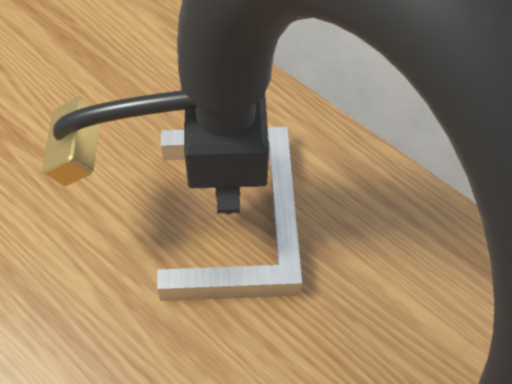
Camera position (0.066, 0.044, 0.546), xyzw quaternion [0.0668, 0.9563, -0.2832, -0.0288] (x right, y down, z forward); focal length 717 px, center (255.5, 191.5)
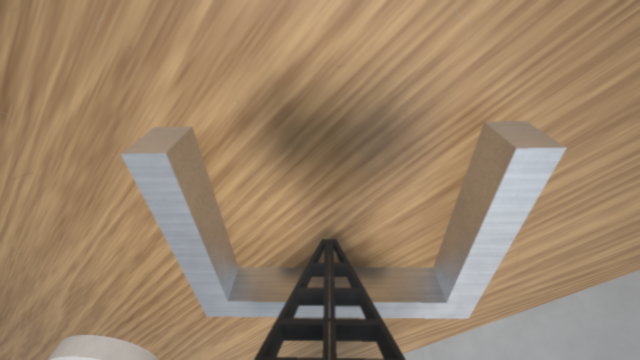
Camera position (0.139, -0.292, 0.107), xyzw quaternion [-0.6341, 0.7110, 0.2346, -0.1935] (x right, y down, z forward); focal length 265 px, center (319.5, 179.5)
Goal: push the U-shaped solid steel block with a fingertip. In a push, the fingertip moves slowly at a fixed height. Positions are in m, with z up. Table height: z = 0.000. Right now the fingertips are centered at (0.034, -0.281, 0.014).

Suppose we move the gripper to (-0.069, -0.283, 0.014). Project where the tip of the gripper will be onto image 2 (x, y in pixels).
(345, 335)

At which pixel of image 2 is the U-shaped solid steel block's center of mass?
(335, 259)

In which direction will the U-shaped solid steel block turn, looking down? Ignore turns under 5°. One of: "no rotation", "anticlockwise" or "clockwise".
no rotation

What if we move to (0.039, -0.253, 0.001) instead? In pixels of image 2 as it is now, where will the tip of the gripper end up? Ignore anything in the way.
(276, 219)

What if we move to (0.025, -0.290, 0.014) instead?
(346, 251)

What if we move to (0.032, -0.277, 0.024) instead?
(321, 260)

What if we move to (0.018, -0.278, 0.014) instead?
(325, 260)

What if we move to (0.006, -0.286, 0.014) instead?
(341, 273)

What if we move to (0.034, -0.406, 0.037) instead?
(634, 265)
